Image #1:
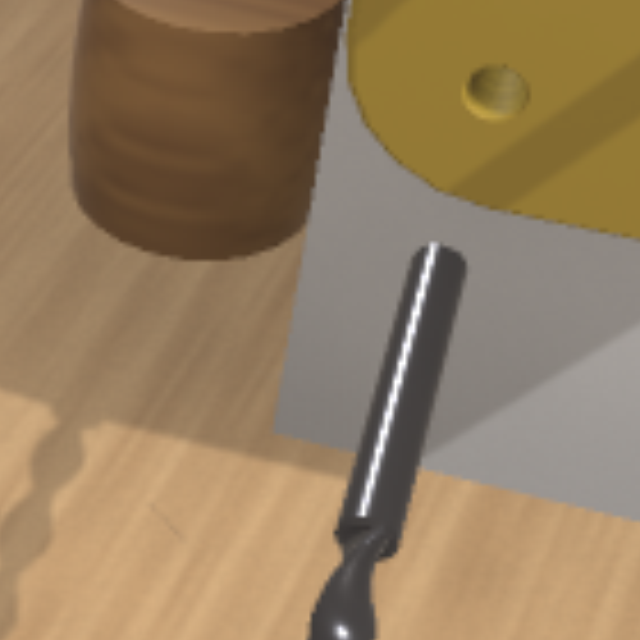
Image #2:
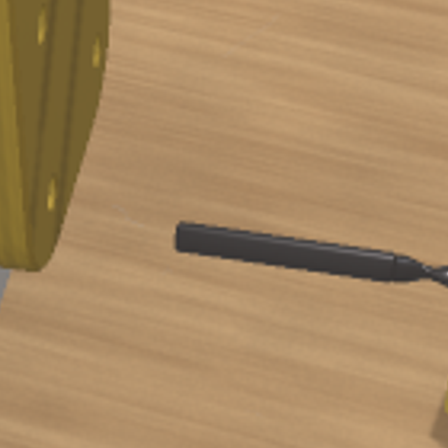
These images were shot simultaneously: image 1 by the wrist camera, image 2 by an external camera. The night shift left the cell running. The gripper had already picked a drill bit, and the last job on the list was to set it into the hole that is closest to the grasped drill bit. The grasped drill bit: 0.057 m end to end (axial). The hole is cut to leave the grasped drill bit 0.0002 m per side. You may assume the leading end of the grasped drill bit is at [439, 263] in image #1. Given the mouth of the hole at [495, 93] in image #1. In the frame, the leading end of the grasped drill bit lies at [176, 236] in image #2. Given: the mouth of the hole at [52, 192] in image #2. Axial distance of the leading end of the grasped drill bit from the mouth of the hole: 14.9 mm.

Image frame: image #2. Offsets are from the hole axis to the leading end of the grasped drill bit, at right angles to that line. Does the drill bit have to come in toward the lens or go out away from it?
in
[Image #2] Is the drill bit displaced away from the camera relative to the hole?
Yes
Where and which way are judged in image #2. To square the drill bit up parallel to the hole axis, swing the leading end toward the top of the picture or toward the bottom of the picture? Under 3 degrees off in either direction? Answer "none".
none
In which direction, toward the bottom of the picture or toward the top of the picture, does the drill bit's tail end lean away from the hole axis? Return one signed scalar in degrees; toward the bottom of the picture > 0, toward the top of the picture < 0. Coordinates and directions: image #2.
1
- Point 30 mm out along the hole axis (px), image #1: [424, 369]
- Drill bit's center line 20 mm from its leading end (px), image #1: [384, 474]
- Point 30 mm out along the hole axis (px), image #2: [306, 224]
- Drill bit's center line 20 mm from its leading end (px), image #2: [345, 261]
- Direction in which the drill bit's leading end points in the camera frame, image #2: [-0.97, -0.15, 0.19]
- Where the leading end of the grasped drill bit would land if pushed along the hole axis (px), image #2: [52, 220]
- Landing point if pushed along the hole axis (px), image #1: [473, 136]
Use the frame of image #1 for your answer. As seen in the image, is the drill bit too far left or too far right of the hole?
Too far left
